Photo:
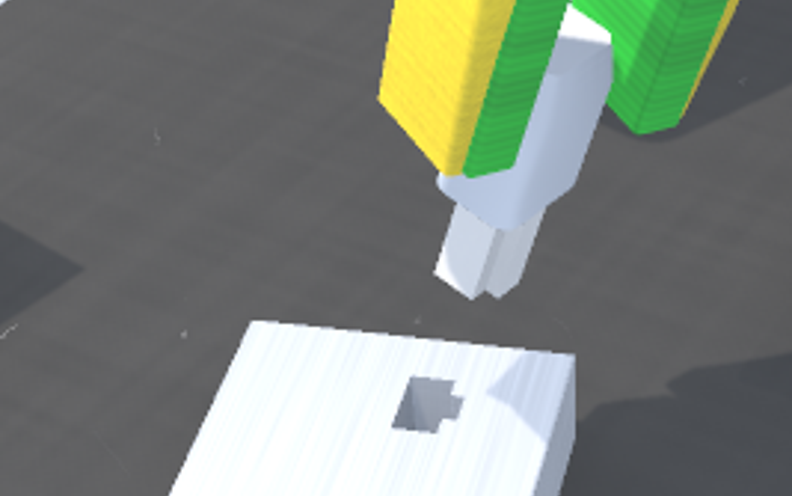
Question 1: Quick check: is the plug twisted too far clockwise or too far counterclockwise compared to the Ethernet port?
clockwise

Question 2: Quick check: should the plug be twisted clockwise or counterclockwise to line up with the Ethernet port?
counterclockwise

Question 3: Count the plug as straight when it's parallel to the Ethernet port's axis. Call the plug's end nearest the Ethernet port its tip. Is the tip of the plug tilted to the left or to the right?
The tip is tilted to the left.

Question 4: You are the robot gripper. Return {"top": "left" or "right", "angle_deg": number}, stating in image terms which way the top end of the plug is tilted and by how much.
{"top": "right", "angle_deg": 16.8}

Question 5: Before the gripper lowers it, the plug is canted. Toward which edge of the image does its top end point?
Right

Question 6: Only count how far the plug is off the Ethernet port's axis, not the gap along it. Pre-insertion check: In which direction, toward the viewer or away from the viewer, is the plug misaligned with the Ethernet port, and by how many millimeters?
Away from the viewer, 1 mm

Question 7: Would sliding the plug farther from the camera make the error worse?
Yes

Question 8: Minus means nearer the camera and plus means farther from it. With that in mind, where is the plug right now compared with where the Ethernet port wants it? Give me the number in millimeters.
+1 mm

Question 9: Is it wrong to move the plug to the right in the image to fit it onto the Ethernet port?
Yes

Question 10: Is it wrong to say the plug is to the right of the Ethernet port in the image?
No

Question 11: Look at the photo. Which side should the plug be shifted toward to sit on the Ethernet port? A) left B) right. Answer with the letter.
A

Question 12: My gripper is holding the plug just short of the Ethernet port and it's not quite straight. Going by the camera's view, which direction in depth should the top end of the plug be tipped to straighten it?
Away from the camera

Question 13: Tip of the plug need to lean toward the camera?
Yes
